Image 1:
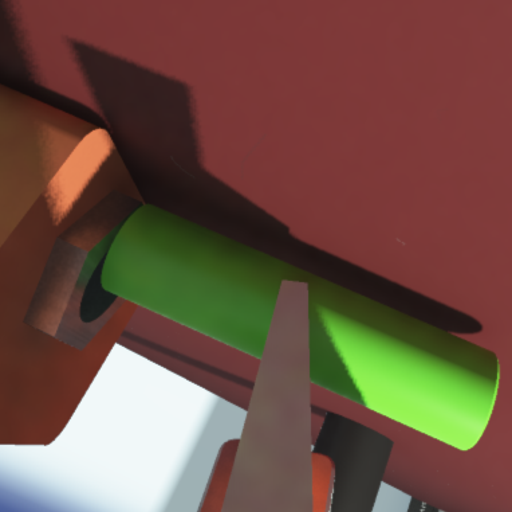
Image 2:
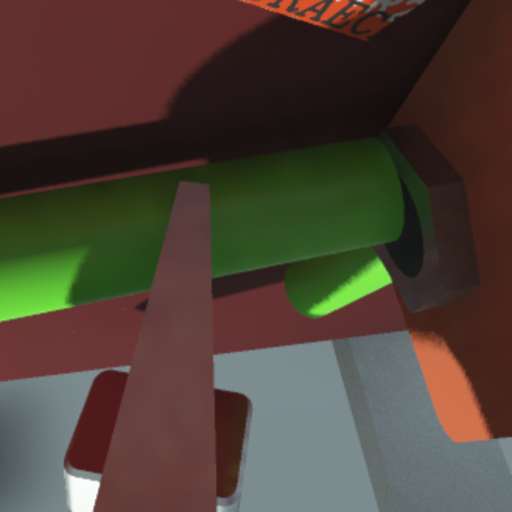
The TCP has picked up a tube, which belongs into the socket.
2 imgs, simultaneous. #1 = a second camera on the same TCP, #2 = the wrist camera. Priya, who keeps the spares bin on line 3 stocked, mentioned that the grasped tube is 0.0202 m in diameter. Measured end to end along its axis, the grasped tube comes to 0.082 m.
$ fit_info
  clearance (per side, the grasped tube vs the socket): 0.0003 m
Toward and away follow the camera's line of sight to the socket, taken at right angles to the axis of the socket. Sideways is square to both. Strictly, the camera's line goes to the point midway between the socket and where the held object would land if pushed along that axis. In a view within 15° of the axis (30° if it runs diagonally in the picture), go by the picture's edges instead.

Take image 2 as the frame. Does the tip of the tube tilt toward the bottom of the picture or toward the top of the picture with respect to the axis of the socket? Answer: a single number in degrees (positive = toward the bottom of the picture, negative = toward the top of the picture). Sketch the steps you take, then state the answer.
Tip at x=380, y=188
50 mm back along its center line: x=124, y=235
If it were straight, that would be at x=124, y=240
The difference has a component of 5.3 px toward the top of the picture
At about 5.77 px/mm, that's 5.3 / 5.77 = 0.9 mm
Its back end leans asin(0.9 / 50) = 1° that way, so its tip points toward the bottom of the picture
Answer: 1

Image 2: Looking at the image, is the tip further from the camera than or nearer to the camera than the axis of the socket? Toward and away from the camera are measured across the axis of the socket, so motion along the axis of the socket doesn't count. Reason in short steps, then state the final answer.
Image 2: tip at x=380, y=188, socket at x=396, y=220
Image 1: tip at x=129, y=246, socket at x=111, y=276
Let g be the gap along the axis, d the offset away from image 2's camera, and s the offset downward in image 2
s ≈ -6.4 mm
In image 2 it looks 1.5 mm out along the axis: 0.93 g + 0.37 d + 0.01 s = 1.5
In image 1 it looks 0.1 mm out along the axis: 0.94 g - 0.32 d - 0.13 s = 0.1
Solving: g = 0.4 mm, d = 3.3 mm
Answer: Further
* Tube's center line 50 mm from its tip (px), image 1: x=340, y=338
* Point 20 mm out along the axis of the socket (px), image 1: x=194, y=315
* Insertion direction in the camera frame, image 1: [-0.92, -0.39, 0.10]
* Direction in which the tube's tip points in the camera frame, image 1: [-0.92, -0.38, 0.08]
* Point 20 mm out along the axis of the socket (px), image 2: x=296, y=242
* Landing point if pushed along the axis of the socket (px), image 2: x=382, y=188
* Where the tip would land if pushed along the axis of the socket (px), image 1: x=128, y=245

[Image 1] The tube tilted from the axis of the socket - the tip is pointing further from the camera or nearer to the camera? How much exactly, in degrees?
Nearer, 1°
